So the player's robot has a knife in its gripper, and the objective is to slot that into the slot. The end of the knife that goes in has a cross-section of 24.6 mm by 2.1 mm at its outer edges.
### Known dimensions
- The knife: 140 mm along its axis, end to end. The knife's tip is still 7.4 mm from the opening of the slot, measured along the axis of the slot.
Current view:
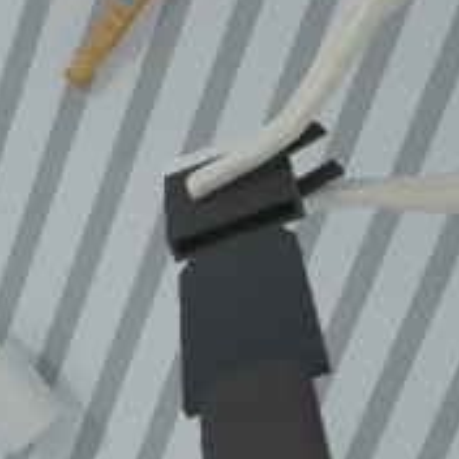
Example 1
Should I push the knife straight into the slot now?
Yes. It's lined up and straight, so slide it straight in.
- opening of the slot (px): (235, 228)
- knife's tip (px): (236, 242)
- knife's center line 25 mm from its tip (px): (243, 296)
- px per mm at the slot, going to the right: 4.8
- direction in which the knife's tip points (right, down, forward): [0.04, -0.56, 0.82]
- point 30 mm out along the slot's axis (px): (244, 290)
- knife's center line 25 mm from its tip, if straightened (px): (243, 296)
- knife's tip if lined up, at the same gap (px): (237, 242)
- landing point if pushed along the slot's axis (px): (234, 228)
